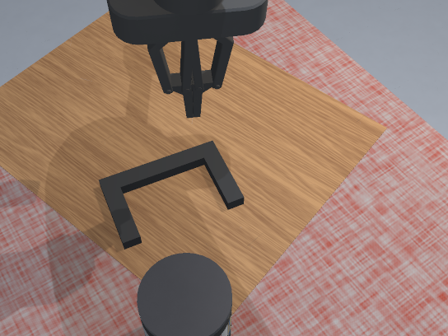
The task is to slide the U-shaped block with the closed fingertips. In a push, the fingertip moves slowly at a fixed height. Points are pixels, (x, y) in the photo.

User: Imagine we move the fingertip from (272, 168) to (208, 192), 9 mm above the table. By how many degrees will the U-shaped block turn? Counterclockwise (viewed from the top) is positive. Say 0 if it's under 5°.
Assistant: -12
